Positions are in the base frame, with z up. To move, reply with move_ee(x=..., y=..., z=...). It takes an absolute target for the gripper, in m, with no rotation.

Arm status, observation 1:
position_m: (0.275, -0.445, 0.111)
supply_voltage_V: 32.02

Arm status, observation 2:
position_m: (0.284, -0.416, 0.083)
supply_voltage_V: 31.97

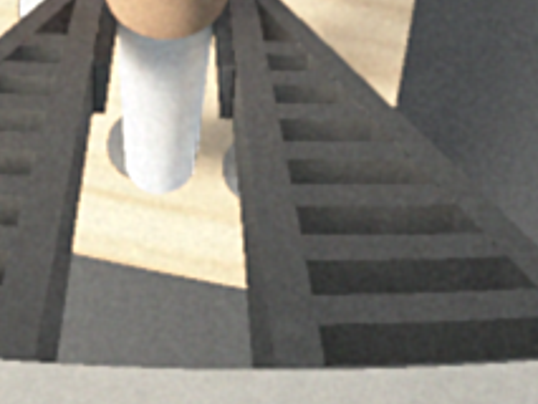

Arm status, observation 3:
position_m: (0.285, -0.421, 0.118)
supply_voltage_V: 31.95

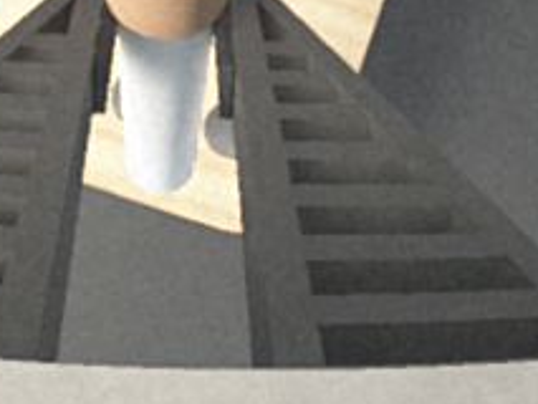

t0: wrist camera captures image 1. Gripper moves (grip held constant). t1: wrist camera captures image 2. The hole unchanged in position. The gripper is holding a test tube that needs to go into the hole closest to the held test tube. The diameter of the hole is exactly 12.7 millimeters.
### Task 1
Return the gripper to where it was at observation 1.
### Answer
move_ee(x=0.275, y=-0.445, z=0.111)
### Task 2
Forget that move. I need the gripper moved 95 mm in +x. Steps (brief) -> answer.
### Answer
Now at (0.285, -0.421, 0.118)
Move by (0.095, 0.000, 0.000)
x: 0.285 + 0.095 = 0.380
y: -0.421 + 0.000 = -0.421
z: 0.118 + 0.000 = 0.118
Answer: move_ee(x=0.380, y=-0.421, z=0.118)
